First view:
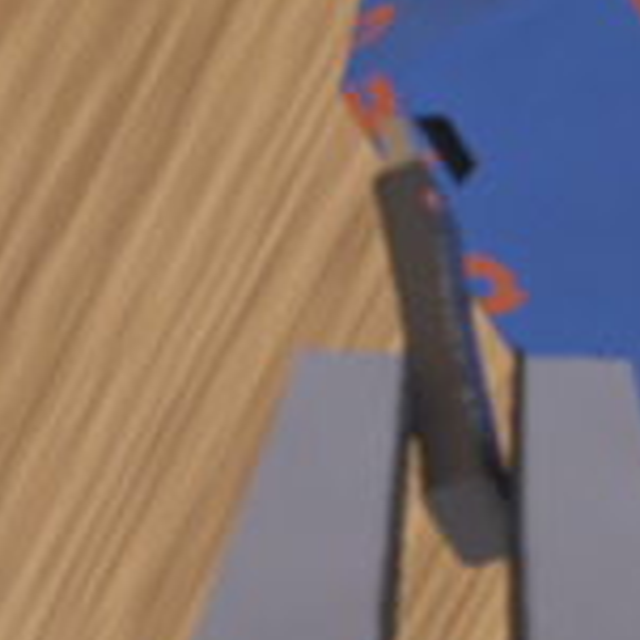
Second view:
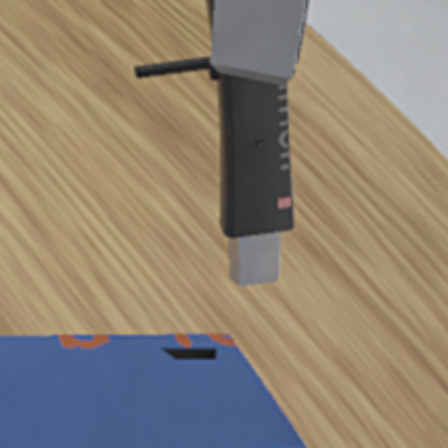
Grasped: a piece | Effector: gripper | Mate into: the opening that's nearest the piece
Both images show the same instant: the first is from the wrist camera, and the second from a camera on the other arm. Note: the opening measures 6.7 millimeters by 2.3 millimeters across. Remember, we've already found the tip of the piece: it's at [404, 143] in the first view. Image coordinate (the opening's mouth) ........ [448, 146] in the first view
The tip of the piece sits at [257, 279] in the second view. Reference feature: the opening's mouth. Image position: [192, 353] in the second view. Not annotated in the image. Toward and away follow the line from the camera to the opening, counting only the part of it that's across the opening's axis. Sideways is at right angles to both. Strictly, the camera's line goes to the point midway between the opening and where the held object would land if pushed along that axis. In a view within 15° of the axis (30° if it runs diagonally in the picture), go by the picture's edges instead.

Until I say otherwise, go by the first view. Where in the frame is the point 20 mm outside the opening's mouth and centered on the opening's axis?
[434, 297]
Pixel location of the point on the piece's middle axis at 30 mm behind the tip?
[470, 498]
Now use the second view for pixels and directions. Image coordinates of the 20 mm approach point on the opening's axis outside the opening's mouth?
[230, 174]
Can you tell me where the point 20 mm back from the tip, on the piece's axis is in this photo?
[252, 95]
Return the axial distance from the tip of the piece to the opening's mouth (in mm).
8.9 mm
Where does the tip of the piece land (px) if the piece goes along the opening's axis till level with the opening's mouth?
[238, 354]
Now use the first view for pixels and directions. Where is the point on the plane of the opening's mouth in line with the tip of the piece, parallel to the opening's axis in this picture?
[412, 84]
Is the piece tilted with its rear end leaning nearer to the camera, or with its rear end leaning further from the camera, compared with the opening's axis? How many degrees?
further, 10.4°
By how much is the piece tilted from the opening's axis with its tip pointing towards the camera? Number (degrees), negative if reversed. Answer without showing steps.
10.4
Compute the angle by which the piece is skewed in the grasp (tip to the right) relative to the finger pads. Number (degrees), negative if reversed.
-9.5
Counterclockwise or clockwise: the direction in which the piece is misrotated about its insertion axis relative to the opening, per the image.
clockwise
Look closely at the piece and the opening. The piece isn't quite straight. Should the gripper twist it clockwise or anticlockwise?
anticlockwise
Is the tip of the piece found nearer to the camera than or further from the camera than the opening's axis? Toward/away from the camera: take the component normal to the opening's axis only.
nearer
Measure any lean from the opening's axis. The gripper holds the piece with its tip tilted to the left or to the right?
The tip is tilted to the left.
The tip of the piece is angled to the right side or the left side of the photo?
It is angled to the left side.
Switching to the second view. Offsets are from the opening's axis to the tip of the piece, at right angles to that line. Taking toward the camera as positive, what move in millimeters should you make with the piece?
2.4 mm
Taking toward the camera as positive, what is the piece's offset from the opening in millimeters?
-2.4 mm
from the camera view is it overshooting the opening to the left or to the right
to the right
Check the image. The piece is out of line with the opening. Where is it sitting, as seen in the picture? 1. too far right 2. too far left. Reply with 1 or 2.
1
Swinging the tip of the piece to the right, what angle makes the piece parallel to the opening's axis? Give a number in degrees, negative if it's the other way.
-11.6
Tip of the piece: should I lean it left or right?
Left.
